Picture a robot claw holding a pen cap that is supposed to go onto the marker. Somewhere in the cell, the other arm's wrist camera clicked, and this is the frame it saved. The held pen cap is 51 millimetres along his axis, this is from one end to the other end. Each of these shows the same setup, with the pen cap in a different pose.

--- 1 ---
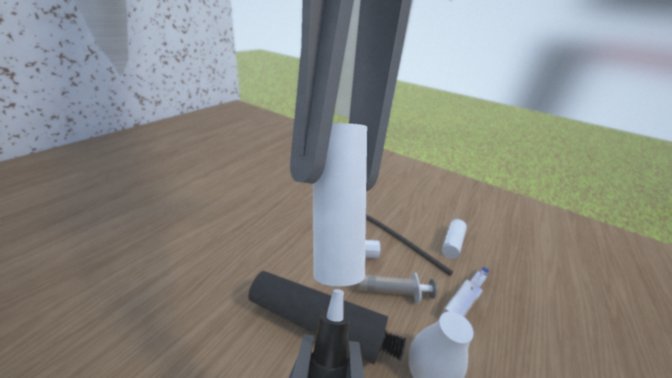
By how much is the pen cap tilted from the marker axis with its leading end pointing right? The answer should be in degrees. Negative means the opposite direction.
7
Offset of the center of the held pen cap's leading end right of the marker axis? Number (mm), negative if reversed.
-0.5
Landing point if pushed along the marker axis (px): x=336, y=298

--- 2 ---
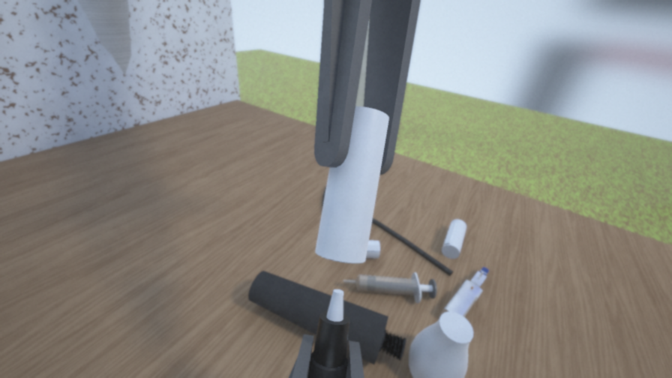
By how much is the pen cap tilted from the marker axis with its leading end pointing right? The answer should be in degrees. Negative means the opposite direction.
-2
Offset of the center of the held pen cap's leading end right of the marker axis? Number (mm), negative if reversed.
-1.1
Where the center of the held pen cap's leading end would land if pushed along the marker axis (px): x=334, y=296

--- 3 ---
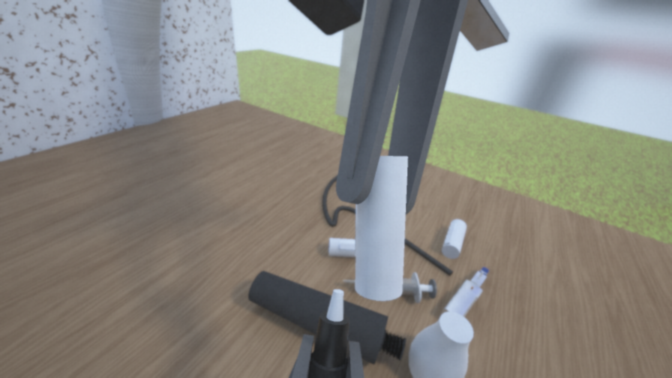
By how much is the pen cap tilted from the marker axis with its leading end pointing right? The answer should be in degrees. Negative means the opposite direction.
6
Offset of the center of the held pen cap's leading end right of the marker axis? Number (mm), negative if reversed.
14.7
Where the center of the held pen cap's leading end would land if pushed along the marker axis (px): x=377, y=293

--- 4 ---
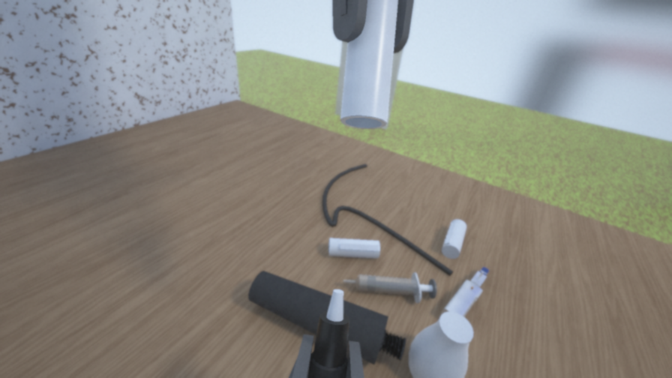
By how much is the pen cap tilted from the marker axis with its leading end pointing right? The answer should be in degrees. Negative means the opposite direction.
2
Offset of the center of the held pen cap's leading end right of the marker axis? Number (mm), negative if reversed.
0.8
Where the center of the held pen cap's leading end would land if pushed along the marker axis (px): x=340, y=289

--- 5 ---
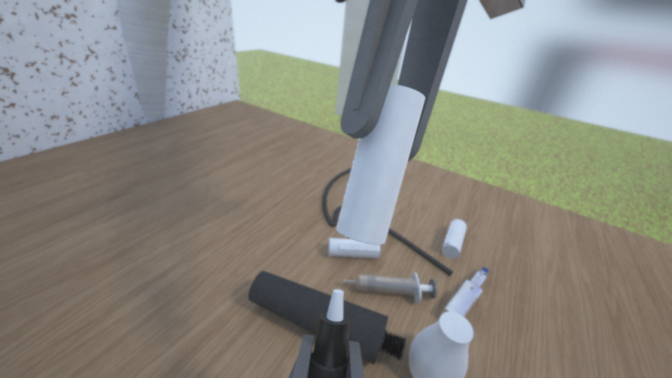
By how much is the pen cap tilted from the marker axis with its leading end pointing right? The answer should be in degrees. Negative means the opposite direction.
-7
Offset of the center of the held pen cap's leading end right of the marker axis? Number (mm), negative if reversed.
5.1
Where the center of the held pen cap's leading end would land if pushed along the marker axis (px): x=351, y=297

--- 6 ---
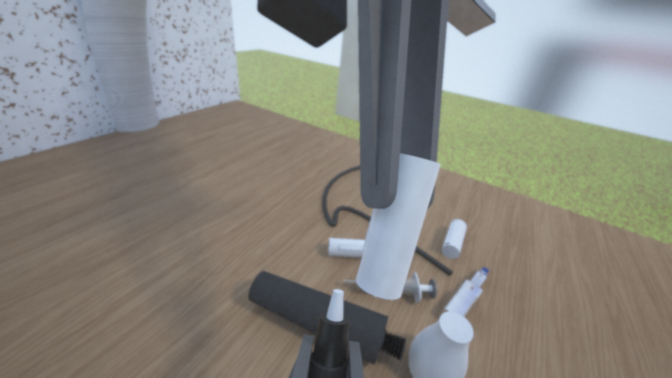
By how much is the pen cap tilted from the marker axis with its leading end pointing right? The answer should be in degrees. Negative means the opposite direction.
-8
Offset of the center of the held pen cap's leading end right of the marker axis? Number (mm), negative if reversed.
14.5
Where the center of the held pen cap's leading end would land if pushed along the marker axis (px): x=377, y=293

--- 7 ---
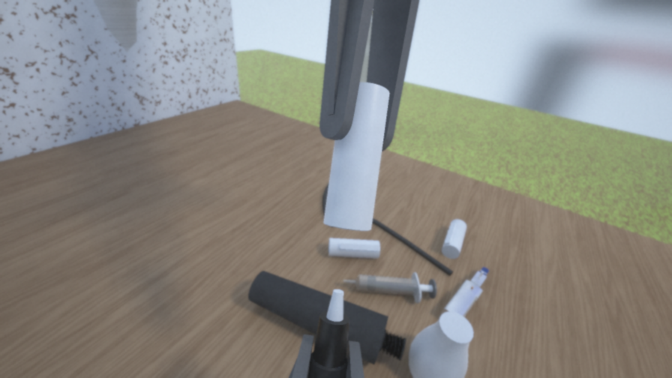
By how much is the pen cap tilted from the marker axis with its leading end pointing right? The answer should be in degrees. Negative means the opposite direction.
0
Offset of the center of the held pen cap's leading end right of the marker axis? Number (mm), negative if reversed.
0.0
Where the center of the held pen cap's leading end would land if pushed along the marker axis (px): x=338, y=291

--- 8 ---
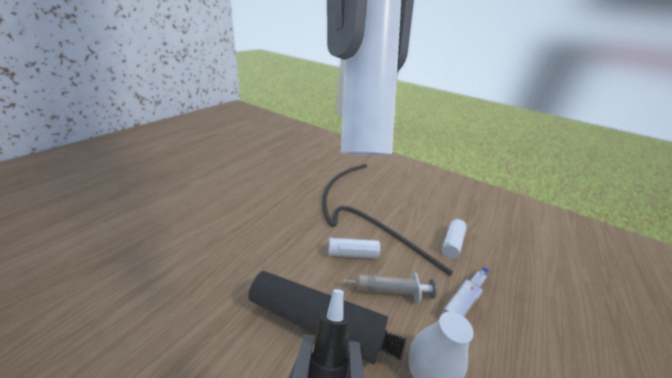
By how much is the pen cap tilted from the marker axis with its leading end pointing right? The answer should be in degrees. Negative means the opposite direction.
5
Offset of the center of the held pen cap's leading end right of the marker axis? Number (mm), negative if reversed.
3.3
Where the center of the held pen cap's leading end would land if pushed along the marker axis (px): x=346, y=298
